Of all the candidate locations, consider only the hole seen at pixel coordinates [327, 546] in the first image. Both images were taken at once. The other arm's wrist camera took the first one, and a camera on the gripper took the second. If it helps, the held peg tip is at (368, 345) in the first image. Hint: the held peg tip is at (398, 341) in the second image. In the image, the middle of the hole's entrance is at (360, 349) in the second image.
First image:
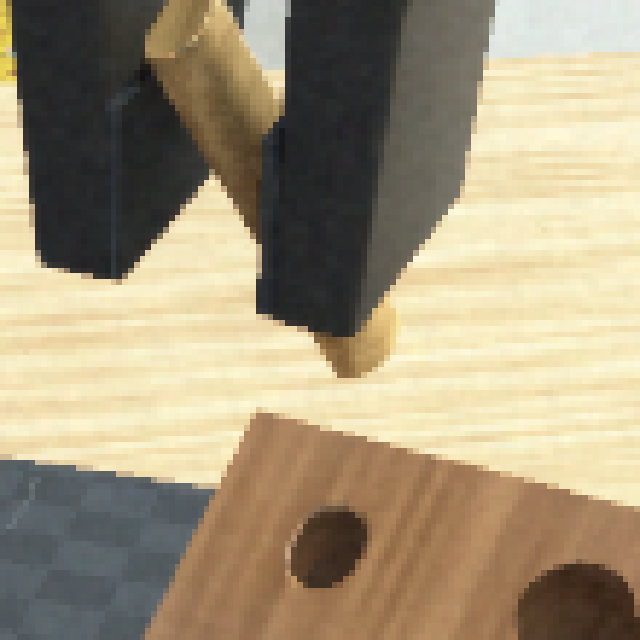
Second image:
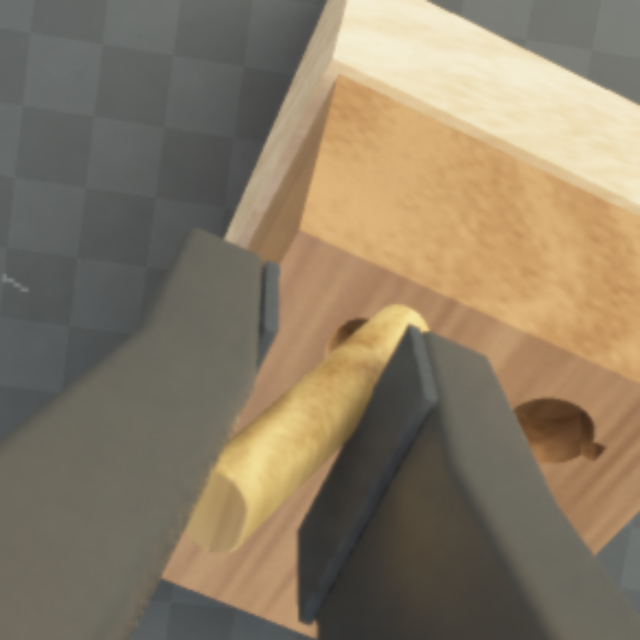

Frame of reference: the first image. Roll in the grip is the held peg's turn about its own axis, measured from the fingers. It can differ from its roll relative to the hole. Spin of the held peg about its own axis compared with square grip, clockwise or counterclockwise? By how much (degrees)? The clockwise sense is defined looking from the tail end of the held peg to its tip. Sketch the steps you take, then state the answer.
Across its tip, its midline runs from (338, 352) to (398, 338)
Square in the fingers, that would run from (340, 348) to (396, 343)
So it's rolled about 10° counterclockwise
So: 10 deg counterclockwise

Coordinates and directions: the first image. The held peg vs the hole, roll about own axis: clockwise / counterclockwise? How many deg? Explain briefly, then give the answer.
Across its tip, its midline runs from (338, 352) to (398, 338)
Matched to the hole, that would run from (340, 347) to (396, 344)
So it's rolled about 11° counterclockwise
So: 11 deg counterclockwise

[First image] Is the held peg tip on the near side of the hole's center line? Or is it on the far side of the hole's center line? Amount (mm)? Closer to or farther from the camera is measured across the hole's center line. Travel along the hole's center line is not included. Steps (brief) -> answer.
The first image: tip at (368, 345), hole at (327, 546)
The second image: tip at (398, 341), hole at (360, 349)
Let g be the gap along the axis, d the offset away from the first image's camera, and s the offset to the right in the first image
s ≈ 6.9 mm
In the first image it looks 16.4 mm out along the axis: 0.53 g + 0.85 d - 0.02 s = 16.4
In the second image it looks -1.4 mm out along the axis: 0.66 g - 0.72 d - 0.19 s = -1.4
Solving: g = 12.6 mm, d = 11.6 mm
So: 11.6 mm to the far side

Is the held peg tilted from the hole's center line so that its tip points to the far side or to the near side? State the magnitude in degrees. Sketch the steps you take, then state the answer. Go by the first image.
If it were straight, the held peg would be seen about 36° from end-on
It's seen about 55° from end-on
Its tail end leans 55 - 36 = 19° to the far side, so its tip points to the near side
So: 19 deg to the near side
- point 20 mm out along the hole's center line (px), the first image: (302, 425)
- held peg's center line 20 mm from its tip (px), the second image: (308, 424)
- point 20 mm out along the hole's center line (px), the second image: (337, 474)
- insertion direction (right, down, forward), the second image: [0.15, -0.70, 0.70]
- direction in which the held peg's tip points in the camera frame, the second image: [0.47, -0.43, 0.77]
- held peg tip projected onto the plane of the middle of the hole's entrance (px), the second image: (410, 265)
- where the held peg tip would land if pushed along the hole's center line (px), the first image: (380, 425)
